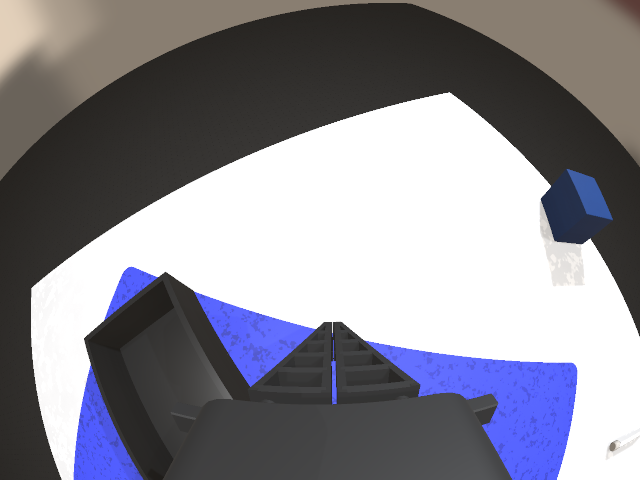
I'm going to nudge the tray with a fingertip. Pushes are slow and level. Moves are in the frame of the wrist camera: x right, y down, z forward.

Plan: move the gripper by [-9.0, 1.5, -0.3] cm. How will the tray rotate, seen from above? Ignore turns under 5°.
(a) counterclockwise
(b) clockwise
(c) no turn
a

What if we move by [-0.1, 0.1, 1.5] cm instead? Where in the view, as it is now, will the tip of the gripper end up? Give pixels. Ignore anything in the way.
[329, 318]

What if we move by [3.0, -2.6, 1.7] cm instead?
[384, 271]

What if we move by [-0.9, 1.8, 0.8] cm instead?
[314, 351]
